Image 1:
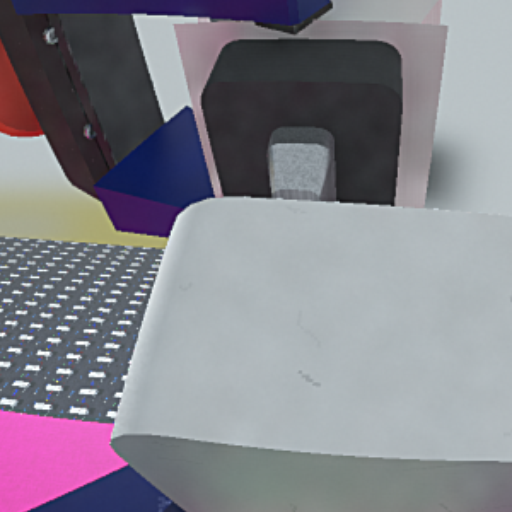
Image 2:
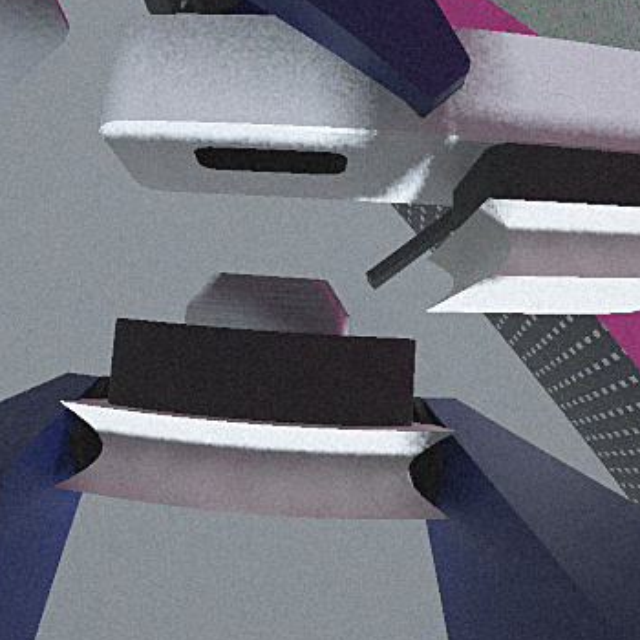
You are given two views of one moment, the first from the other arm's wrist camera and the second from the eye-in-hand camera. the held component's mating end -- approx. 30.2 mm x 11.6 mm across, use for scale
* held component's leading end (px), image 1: [299, 230]
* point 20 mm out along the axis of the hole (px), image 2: [264, 253]
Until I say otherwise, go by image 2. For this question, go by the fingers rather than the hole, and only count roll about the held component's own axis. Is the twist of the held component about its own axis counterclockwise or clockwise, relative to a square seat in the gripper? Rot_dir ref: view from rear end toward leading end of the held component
counterclockwise
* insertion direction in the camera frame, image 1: [-0.06, 0.79, -0.61]
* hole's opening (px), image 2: [271, 161]
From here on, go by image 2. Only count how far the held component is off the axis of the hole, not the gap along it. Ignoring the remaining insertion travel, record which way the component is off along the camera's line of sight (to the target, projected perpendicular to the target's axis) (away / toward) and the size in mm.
Toward, 7.8 mm
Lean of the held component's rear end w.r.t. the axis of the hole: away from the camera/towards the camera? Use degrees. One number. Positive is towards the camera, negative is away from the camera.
0
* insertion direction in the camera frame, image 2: [0.06, -0.96, 0.29]
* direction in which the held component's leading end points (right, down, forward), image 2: [0.07, -0.95, 0.29]
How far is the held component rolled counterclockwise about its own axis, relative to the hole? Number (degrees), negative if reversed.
-1
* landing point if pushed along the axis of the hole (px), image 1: [279, 361]
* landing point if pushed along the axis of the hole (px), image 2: [279, 148]
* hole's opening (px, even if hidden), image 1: [328, 359]
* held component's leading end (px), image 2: [270, 279]
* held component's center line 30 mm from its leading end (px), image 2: [259, 439]
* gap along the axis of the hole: 26.7 mm
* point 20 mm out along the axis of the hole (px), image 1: [338, 255]
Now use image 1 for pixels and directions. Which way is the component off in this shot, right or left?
It's off to the left.
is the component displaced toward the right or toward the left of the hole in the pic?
toward the left
